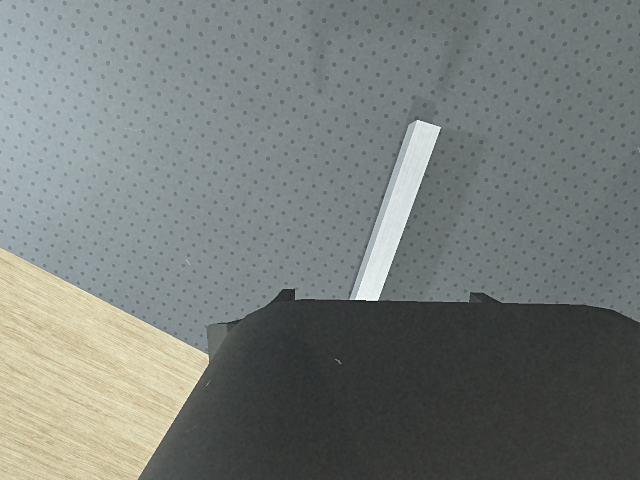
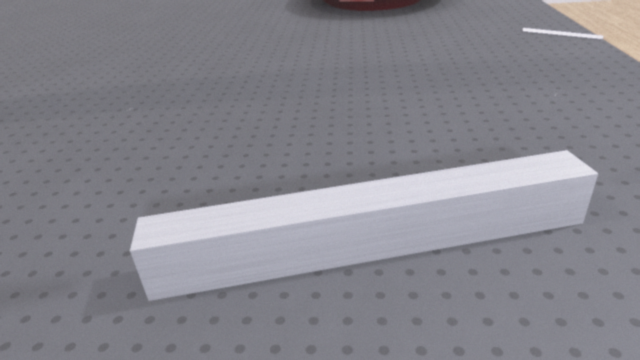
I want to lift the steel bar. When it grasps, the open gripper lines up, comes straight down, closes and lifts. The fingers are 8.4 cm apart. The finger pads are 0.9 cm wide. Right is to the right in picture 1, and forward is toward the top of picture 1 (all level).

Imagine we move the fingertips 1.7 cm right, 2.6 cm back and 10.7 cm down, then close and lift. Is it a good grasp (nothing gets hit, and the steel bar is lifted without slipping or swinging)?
No.
